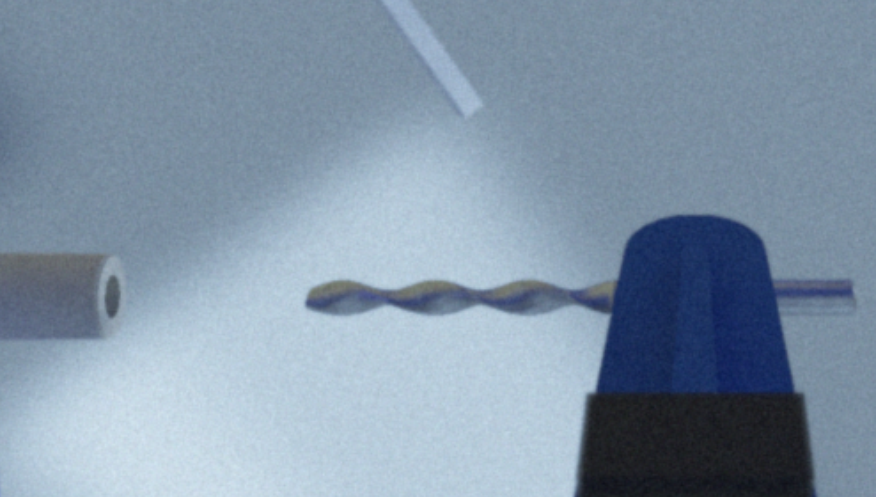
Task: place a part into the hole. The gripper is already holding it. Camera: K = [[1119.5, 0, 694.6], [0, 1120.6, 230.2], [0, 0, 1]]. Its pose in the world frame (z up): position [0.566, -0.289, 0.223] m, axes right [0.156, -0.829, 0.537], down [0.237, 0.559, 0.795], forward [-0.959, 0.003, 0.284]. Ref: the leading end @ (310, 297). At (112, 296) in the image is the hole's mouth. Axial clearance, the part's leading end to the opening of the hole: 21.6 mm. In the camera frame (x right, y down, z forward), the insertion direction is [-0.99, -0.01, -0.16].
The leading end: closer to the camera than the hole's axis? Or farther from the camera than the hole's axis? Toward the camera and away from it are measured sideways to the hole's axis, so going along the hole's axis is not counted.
farther
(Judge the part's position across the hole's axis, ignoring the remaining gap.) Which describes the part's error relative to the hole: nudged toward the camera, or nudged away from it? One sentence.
It's nudged away from the camera.
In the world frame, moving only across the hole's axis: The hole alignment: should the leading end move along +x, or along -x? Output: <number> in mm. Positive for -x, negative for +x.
-7.1
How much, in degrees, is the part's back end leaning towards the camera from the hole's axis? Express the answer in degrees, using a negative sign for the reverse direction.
9
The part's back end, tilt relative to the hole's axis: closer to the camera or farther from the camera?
closer
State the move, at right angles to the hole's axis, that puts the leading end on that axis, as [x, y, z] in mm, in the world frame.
[7.1, -1.3, -1.9]
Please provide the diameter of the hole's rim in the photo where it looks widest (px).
44 px
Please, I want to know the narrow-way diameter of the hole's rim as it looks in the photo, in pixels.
15 px
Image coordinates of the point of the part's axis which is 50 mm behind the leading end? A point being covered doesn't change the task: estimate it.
(696, 297)
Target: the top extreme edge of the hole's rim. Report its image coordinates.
(113, 274)
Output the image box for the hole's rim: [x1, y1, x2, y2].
[104, 274, 120, 318]
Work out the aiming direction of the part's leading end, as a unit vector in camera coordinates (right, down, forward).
[-1.00, 0.00, 0.00]
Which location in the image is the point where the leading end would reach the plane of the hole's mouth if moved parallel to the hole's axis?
(133, 297)
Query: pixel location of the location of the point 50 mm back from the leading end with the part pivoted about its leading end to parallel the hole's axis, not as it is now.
(691, 297)
